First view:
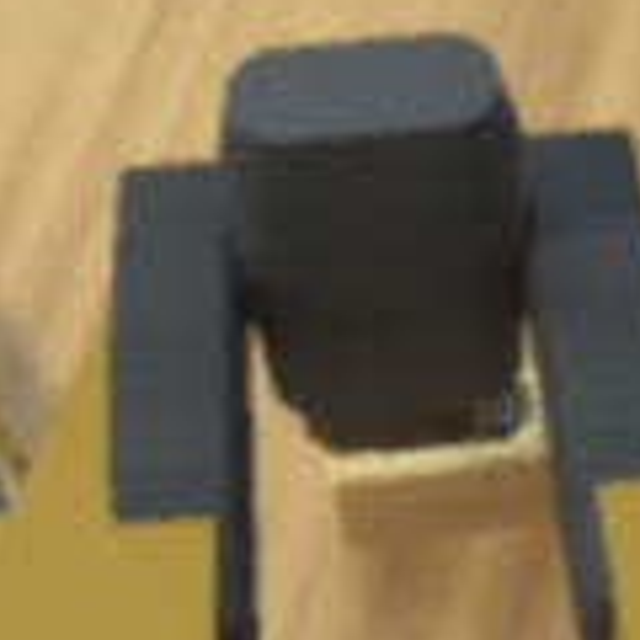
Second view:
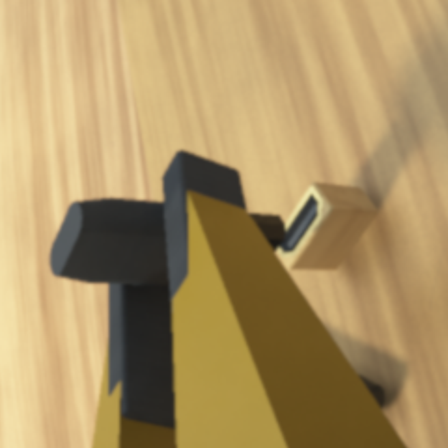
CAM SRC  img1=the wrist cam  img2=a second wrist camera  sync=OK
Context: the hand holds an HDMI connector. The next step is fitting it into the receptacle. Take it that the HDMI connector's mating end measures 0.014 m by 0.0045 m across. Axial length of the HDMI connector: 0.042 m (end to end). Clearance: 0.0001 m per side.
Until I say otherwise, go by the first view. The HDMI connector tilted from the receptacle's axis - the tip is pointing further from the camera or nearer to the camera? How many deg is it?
Nearer, 2 deg

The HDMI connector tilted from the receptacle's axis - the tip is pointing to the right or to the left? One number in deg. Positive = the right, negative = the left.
1

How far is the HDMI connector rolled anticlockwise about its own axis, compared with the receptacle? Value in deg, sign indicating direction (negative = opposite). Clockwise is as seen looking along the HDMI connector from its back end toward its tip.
-2

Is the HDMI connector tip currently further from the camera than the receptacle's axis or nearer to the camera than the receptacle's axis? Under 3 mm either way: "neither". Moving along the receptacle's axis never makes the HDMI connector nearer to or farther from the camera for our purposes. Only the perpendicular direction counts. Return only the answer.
Nearer

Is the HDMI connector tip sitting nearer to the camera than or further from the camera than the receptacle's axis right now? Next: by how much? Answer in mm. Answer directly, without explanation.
Nearer, 4 mm

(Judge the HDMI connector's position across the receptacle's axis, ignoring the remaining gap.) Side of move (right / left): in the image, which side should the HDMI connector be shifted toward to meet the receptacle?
Right

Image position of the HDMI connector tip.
[404, 423]

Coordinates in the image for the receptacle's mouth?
[440, 420]

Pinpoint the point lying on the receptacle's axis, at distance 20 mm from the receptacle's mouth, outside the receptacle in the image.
[435, 299]

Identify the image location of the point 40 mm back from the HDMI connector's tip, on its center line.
[364, 107]

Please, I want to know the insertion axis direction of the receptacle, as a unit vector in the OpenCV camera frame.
[-0.04, 0.51, 0.86]

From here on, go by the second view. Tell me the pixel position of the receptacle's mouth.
[299, 226]

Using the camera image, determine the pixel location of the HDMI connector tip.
[268, 249]

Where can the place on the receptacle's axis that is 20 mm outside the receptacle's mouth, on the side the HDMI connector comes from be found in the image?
[220, 221]

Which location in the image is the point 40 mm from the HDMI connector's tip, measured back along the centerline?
[76, 240]

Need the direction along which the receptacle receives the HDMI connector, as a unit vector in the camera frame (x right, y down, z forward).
[0.77, 0.06, 0.63]

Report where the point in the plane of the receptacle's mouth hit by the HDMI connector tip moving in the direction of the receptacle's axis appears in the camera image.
[301, 250]

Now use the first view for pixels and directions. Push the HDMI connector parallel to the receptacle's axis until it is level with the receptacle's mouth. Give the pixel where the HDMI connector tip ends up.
[408, 472]
